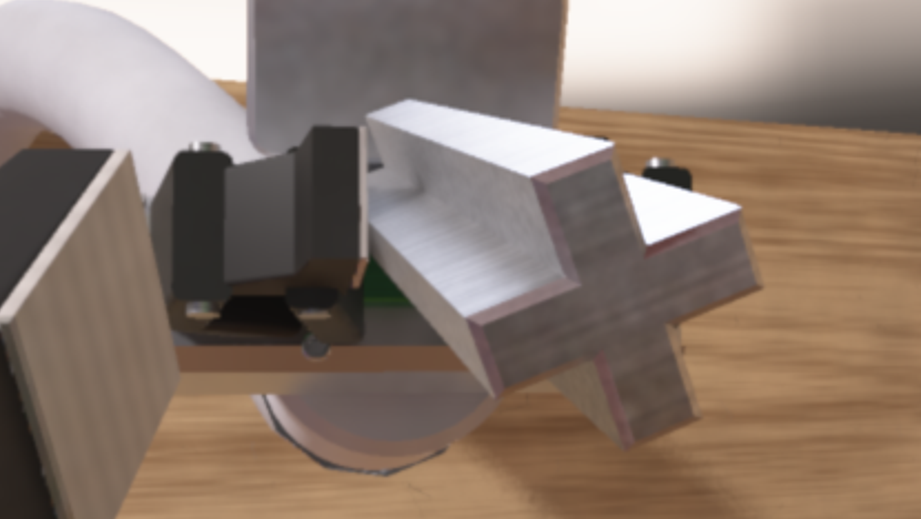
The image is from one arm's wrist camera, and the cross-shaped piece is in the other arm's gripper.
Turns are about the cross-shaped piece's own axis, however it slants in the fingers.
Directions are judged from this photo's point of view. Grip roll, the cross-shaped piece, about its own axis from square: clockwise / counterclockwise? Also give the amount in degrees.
counterclockwise, 22°
